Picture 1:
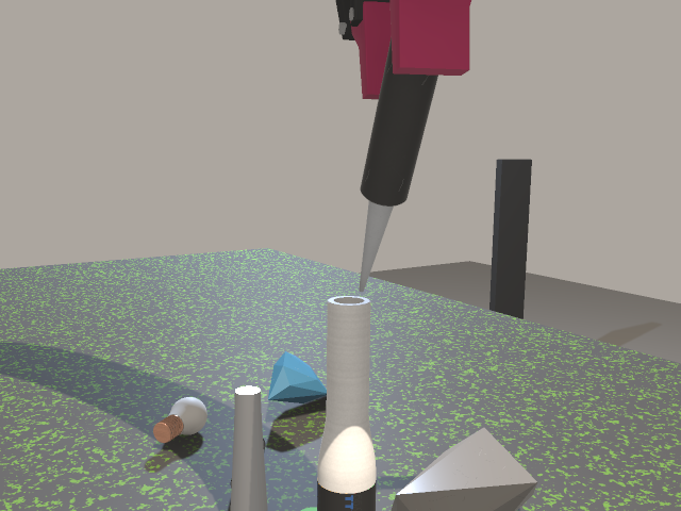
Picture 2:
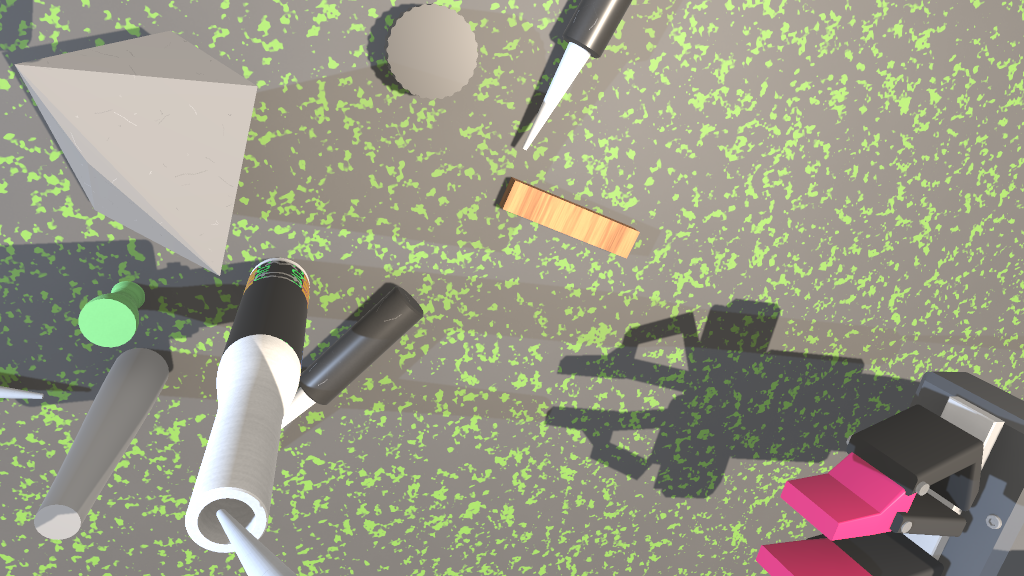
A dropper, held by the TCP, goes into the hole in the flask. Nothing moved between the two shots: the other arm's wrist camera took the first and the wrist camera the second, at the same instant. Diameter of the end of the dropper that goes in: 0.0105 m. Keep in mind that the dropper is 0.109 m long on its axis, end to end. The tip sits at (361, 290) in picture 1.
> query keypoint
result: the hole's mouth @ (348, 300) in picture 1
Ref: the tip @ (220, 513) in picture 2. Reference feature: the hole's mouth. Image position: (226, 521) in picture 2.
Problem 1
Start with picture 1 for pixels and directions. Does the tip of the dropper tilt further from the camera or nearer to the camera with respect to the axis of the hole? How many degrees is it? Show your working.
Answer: If it were straight, the dropper would be seen about 78° from end-on
It's seen about 52° from end-on
Its back end leans 78 - 52 = 26° nearer to the camera, so its tip points further from the camera
So: 26 degrees further
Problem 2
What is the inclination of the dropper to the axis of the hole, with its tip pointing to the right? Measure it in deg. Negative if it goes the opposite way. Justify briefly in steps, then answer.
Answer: Tip at (361, 290)
50 mm back along its center line: (384, 189)
If it were straight, that would be at (363, 172)
The difference has a component of 20.2 px to the right
At about 2.51 px/mm, that's 20.2 / 2.51 = 8.0 mm
Its back end leans asin(8.0 / 50) = 9° that way, so its tip points to the left
So: -9
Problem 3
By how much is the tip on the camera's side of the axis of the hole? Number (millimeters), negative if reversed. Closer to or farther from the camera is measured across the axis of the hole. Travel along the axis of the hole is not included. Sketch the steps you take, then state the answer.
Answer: Picture 1: tip at (361, 290), hole at (348, 300)
Picture 2: tip at (220, 513), hole at (226, 521)
Let g be the gap along the axis, d the offset away from picture 1's camera, and s the offset to the right in picture 1
s ≈ 5.2 mm
In picture 1 it looks 4.4 mm out along the axis: 0.97 g + 0.22 d = 4.4
In picture 2 it looks -1.7 mm across the axis (right is positive): -1.0 d = -1.7
Solving: g = 4.2 mm, d = 1.7 mm
So: -1.7
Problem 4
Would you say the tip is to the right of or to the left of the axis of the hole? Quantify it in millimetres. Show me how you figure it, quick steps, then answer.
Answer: Tip at (361, 290), hole at (348, 300)
Gap along the axis ≈ 4.1 mm
Pushed straight in, it lands at (361, 299)
Its miss has a component of 12.1 px to the right
Scale that way ≈ 2.35 px/mm
Offset = 12.1 / 2.35 = 5.1 mm
So: 5.1 mm right
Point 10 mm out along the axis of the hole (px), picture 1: (349, 277)
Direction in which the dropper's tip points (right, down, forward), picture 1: [-0.16, 0.80, 0.58]
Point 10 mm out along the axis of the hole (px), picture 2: (220, 549)
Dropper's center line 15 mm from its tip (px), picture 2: (246, 545)
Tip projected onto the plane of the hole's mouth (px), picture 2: (223, 502)
